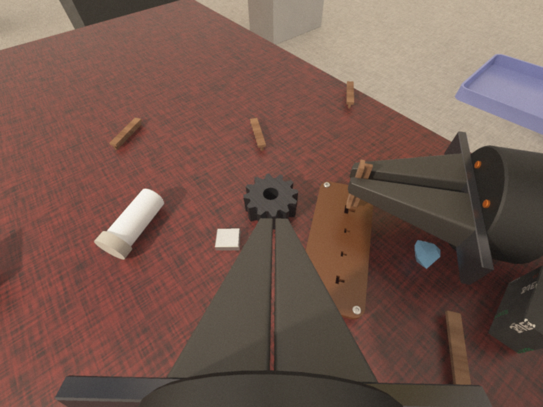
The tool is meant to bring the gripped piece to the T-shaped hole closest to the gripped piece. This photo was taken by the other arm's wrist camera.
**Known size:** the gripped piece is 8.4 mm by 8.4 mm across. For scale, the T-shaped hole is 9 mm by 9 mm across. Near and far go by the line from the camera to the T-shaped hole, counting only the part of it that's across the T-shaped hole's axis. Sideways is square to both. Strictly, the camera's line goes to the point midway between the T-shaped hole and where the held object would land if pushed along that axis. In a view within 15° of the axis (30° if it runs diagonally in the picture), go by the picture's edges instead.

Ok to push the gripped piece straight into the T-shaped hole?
Yes. It's lined up and straight, so slide it straight in.
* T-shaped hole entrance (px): (349, 210)
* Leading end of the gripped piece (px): (351, 205)
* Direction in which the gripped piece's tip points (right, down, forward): [0.02, 0.59, 0.81]
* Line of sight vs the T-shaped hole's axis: 38 degrees
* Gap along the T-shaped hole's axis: 7.2 mm
